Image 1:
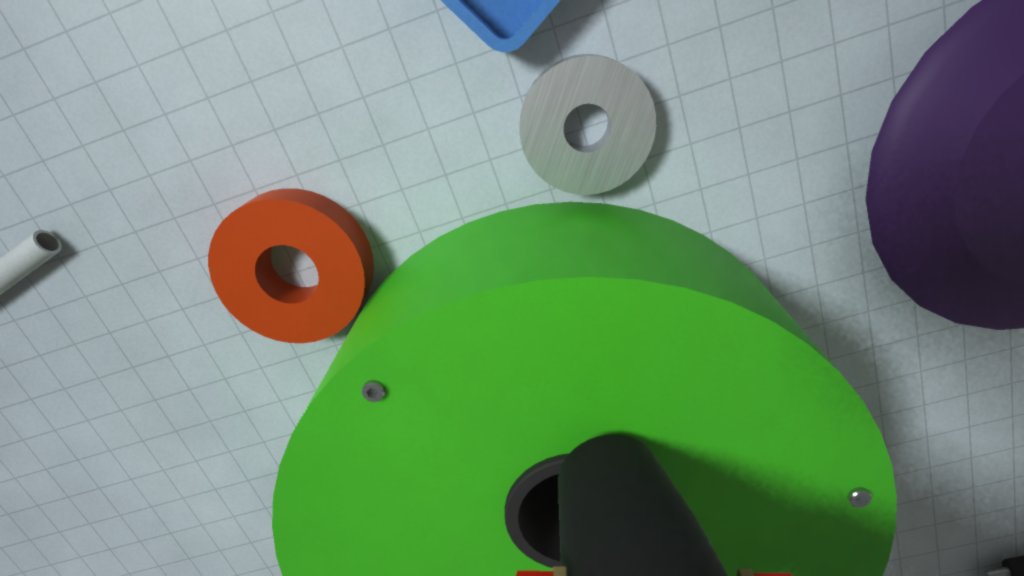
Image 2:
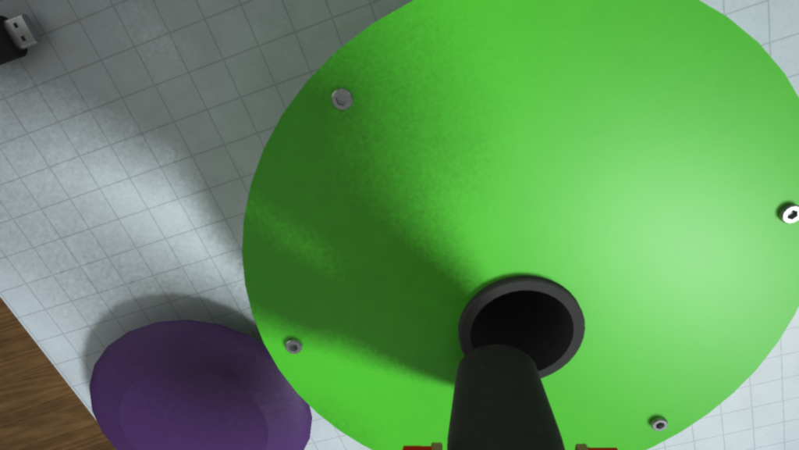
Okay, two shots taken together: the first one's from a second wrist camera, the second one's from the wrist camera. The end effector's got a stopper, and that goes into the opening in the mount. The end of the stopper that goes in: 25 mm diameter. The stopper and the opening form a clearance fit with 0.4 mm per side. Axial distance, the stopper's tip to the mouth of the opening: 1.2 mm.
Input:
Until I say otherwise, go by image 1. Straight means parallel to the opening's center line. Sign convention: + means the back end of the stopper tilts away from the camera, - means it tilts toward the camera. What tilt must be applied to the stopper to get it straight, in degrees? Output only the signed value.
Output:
+3.2

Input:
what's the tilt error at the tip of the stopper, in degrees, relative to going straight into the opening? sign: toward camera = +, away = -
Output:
-3.2°

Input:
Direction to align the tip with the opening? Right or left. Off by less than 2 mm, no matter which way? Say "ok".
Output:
left

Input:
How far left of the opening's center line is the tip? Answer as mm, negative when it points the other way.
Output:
-7

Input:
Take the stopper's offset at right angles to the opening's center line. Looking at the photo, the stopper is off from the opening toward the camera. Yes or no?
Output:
Yes

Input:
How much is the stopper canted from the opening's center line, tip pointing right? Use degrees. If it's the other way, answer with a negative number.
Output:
-4.9

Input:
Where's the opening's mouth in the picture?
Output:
(578, 518)

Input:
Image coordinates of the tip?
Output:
(608, 478)

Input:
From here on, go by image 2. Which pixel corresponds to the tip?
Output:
(496, 375)

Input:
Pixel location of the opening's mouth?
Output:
(521, 334)

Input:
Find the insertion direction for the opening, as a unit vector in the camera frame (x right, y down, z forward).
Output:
[0.02, -0.40, 0.92]

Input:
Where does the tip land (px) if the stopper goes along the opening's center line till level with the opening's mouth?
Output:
(495, 372)

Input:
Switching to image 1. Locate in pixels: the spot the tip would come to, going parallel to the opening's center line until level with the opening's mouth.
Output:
(608, 474)
